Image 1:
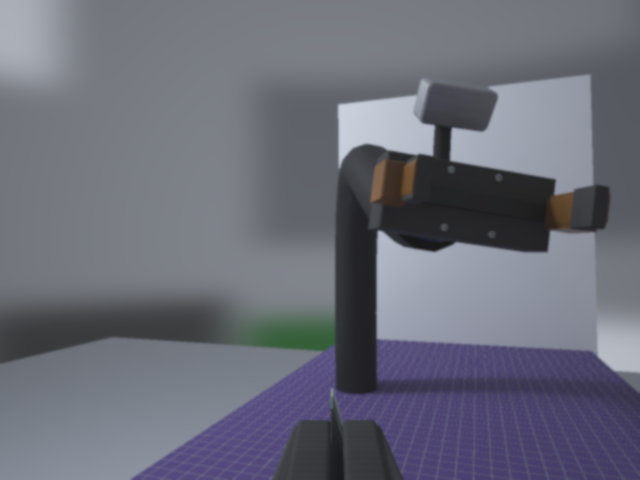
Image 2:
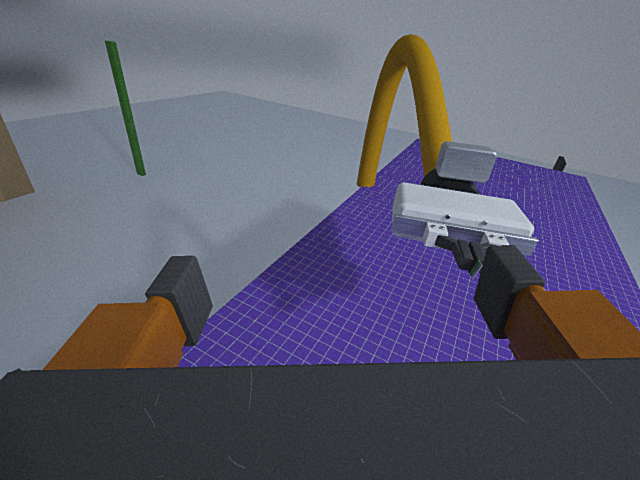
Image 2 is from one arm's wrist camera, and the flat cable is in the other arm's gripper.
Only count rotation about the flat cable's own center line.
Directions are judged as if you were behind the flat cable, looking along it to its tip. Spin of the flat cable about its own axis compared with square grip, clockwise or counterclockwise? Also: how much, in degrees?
Counterclockwise, 15 degrees

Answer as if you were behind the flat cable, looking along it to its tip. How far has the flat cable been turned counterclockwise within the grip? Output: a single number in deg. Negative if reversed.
15

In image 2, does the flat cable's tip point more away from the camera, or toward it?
Toward
